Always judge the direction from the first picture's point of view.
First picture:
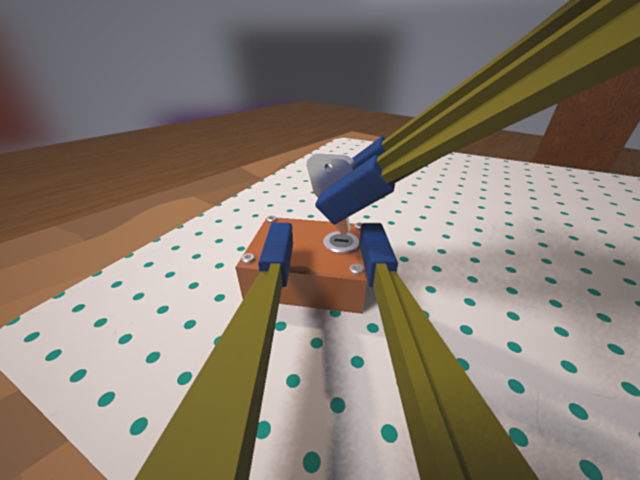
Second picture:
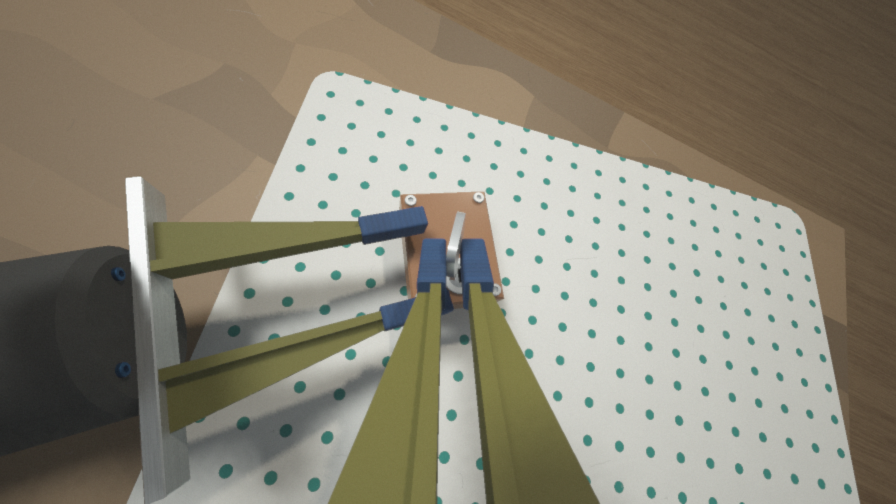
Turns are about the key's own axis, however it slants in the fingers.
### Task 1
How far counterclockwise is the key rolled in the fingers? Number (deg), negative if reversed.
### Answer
-12

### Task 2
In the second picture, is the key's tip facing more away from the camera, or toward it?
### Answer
away
